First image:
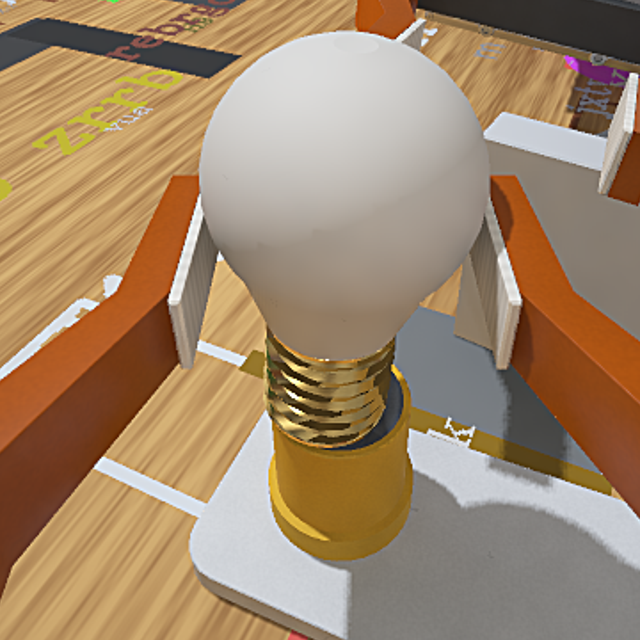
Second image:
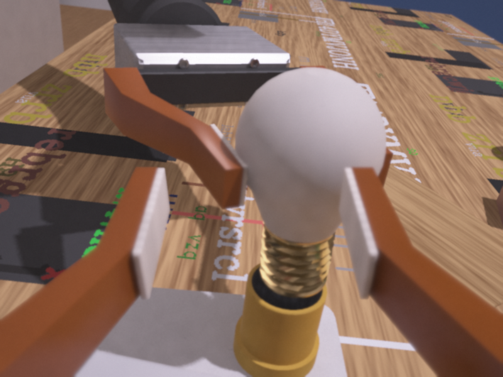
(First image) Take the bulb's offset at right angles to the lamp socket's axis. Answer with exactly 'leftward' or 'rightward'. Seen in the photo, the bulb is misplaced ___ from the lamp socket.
leftward

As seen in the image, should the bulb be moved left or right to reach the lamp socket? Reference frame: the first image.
Right

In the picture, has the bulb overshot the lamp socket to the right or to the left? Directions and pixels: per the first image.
It has overshot to the left.

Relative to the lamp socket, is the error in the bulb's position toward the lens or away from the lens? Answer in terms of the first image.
Toward the lens

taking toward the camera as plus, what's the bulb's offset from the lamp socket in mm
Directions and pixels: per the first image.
+2 mm

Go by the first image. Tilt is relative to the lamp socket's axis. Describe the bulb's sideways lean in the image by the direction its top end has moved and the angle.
Right, 4°
